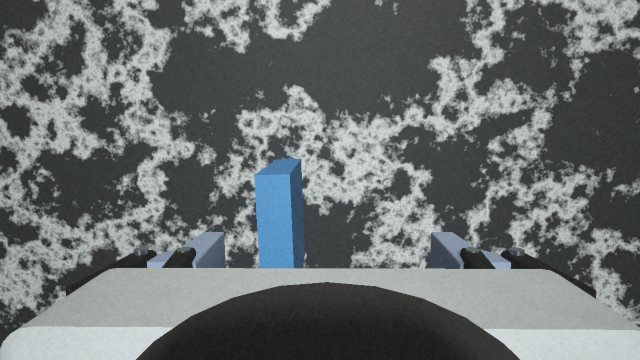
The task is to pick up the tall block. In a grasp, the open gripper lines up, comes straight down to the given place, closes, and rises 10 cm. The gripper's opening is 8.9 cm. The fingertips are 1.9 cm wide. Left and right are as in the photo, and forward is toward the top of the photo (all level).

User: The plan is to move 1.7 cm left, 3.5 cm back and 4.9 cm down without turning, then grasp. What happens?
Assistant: It's held firmly, and lifts cleanly.

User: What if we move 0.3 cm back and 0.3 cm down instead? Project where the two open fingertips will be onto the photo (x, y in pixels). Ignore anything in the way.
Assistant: (227, 255) and (427, 255)

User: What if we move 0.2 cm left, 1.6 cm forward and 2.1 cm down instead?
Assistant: (231, 206) and (414, 206)
